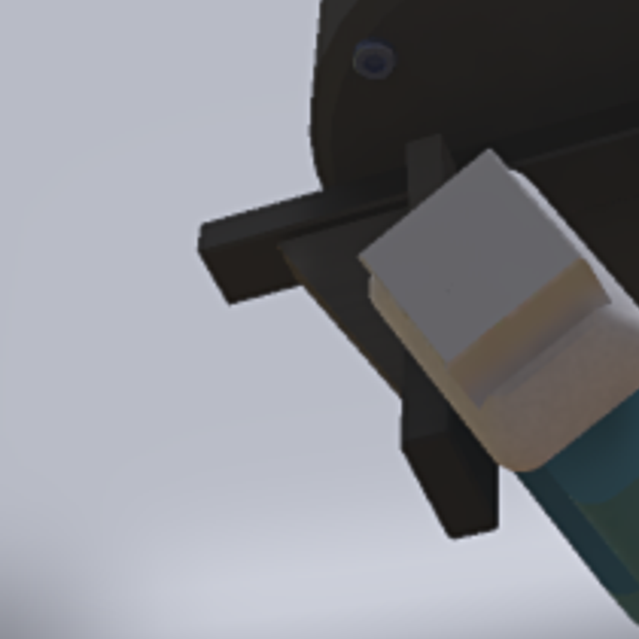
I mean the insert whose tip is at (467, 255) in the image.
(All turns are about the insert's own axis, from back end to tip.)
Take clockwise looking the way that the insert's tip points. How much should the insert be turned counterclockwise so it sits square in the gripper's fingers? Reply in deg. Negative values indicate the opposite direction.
28
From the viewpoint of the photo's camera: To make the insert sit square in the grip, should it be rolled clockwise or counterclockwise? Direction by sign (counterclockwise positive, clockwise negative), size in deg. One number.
-28
